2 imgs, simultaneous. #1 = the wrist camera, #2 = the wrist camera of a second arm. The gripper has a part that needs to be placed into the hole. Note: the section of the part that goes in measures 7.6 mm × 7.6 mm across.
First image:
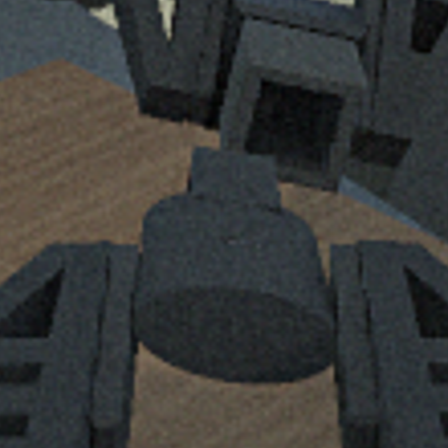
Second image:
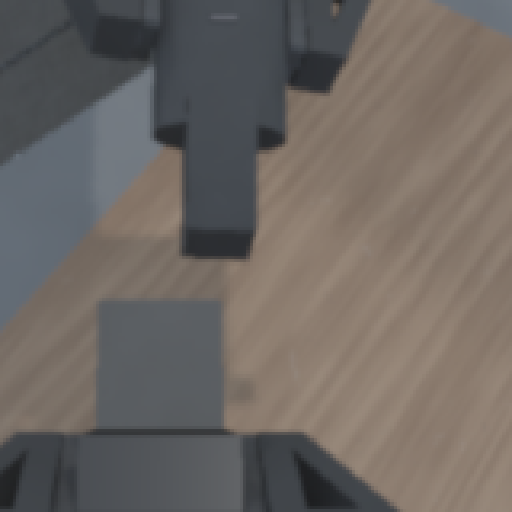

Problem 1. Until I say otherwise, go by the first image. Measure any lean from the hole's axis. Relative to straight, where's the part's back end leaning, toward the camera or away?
It's leaning toward the camera.
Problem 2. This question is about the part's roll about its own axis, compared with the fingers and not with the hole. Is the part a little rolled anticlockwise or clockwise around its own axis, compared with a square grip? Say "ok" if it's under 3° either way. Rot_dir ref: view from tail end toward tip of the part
clockwise
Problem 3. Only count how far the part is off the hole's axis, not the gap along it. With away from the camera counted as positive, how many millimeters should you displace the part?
-1.0 mm
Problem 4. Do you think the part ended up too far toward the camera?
No
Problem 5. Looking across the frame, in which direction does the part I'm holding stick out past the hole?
To the left.
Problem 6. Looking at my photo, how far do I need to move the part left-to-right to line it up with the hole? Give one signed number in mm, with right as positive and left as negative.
+7.1 mm
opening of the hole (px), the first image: (293,128)
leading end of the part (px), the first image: (227,188)
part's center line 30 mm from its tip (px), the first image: (234,301)
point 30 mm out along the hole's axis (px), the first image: (314,253)
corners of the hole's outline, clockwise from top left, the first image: (262,80), (345,97), (324,175), (242,158)
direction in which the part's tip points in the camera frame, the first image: [-0.03, -0.30, 0.95]
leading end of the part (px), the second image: (218,245)
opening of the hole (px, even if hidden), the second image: (160,326)
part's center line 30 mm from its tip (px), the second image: (220,11)
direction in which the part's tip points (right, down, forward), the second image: [-0.02, 0.94, -0.33]
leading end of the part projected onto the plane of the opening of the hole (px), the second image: (220,340)
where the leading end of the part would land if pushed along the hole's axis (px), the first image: (224,144)
